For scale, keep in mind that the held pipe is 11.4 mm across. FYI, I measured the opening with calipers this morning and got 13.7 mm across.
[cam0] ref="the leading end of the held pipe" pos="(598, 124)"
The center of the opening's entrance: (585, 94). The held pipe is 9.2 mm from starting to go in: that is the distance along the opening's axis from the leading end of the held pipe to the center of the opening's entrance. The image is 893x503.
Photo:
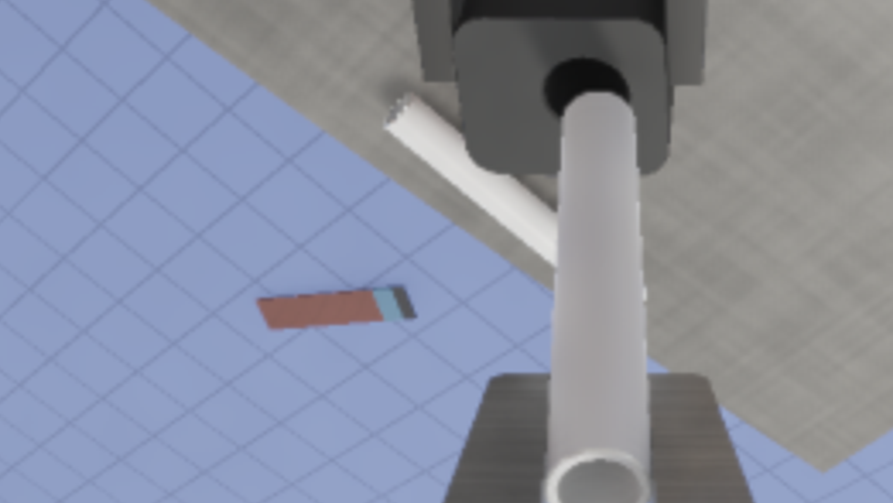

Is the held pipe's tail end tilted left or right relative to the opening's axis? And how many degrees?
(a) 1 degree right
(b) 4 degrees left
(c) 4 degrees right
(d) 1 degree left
c
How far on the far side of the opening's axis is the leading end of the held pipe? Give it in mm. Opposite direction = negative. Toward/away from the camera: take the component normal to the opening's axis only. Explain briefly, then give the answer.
Tip at (598, 124), opening at (585, 94)
Gap along the axis ≈ 9.2 mm
Pushed straight in, it lands at (604, 90)
Its miss has a component of 6.6 px towards the camera
Scale that way ≈ 5.0 px/mm
Offset = 6.6 / 5.0 = 1.3 mm
Final answer: -1.3
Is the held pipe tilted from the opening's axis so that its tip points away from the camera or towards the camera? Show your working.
If it were straight, the held pipe would be seen about 37° from end-on
It's seen about 26° from end-on
Its tail end leans 37 - 26 = 11° towards the camera, so its tip points away from the camera
Final answer: away
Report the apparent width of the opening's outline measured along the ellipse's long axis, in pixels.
84
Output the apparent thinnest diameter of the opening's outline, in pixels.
68
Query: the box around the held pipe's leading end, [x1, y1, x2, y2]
[562, 91, 634, 156]
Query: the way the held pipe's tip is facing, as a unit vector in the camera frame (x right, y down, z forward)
[0.00, -0.39, 0.92]
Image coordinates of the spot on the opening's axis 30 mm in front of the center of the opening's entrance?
(565, 212)
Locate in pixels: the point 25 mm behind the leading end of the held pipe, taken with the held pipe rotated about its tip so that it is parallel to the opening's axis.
(582, 227)
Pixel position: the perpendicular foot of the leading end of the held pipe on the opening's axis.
(579, 128)
